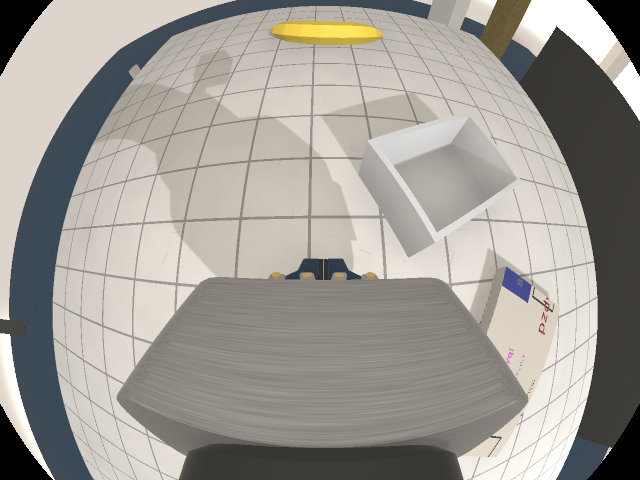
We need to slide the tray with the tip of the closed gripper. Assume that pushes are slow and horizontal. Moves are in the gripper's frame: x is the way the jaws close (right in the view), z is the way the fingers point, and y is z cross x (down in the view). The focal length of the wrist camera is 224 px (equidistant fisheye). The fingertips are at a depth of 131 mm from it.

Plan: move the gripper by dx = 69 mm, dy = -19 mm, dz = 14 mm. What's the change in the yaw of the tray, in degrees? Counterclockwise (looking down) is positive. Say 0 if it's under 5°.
24

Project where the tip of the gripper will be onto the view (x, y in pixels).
(427, 233)

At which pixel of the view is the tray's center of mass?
(443, 178)

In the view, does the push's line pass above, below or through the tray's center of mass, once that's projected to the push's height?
Below it

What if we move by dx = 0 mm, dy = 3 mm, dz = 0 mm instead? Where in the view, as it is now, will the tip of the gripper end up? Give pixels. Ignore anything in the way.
(323, 275)

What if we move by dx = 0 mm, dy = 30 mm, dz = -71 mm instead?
(322, 410)

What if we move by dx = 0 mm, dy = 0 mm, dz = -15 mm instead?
(323, 284)
